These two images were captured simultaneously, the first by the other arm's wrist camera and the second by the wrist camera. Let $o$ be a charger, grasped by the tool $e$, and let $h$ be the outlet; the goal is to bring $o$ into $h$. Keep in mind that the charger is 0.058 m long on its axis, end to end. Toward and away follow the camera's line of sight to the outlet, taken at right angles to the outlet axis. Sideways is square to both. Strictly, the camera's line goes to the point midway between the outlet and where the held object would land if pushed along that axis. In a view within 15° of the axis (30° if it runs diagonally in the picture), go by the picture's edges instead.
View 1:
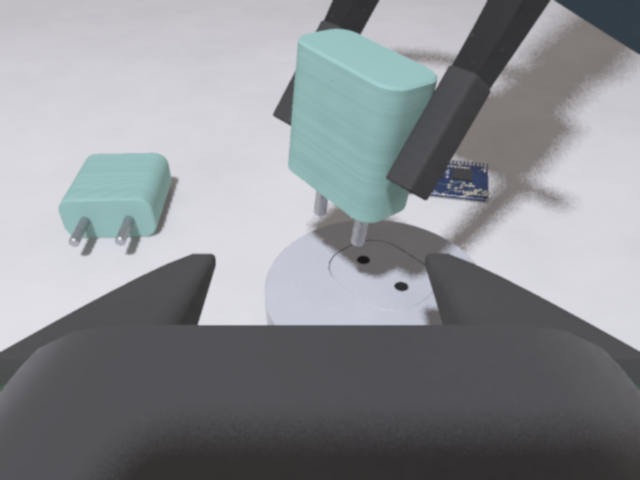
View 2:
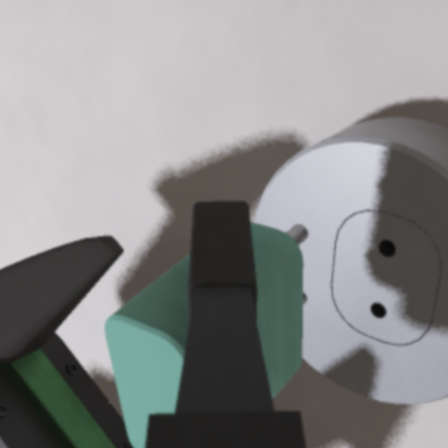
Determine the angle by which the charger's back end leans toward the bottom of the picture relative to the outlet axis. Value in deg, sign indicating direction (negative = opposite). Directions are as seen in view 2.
6

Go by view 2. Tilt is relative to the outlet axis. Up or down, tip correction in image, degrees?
Down 6°

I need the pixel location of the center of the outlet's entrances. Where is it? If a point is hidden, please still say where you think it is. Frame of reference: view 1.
[381, 272]

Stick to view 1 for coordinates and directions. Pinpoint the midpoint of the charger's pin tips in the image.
[338, 227]

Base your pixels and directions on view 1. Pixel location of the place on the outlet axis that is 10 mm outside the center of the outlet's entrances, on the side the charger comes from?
[383, 250]

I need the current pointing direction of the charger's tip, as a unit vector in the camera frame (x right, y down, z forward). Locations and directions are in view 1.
[-0.11, 0.77, 0.63]

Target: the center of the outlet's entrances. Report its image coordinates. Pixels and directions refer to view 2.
[382, 280]

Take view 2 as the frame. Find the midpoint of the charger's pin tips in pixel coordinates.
[301, 264]

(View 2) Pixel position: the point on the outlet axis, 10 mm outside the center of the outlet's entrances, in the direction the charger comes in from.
[364, 295]

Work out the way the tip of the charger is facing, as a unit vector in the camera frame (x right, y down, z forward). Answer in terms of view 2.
[0.56, -0.55, 0.62]

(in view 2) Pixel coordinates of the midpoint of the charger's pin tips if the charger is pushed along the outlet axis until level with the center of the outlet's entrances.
[343, 235]

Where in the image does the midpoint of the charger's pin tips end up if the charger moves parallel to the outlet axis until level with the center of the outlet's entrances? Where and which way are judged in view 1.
[337, 274]
